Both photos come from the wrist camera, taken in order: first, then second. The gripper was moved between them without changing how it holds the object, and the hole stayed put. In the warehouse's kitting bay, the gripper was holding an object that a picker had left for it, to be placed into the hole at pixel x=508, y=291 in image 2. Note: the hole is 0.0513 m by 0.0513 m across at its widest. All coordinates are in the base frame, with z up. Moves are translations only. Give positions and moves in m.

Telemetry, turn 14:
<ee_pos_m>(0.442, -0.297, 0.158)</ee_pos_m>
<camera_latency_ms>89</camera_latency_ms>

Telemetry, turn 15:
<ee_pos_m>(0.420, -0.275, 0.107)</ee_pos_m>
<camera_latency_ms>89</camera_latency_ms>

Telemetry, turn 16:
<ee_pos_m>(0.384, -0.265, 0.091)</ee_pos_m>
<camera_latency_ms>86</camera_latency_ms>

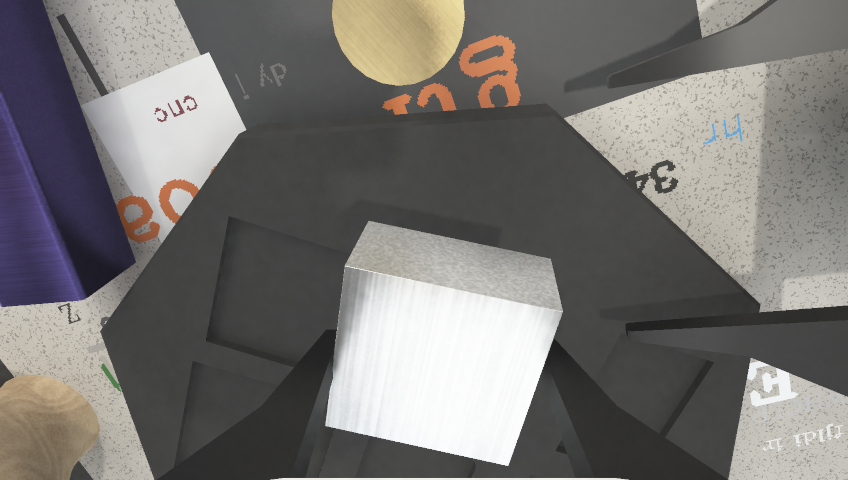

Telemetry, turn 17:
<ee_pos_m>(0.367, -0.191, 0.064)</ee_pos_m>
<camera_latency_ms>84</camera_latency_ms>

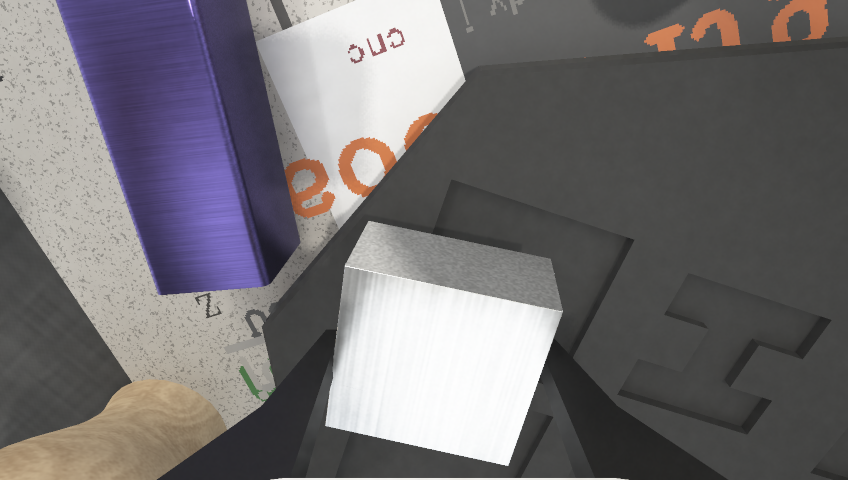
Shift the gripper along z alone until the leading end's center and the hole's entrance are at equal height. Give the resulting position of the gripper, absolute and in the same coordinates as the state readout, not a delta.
(0.367, -0.191, 0.053)
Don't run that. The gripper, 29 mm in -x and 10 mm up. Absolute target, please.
(0.338, -0.191, 0.074)
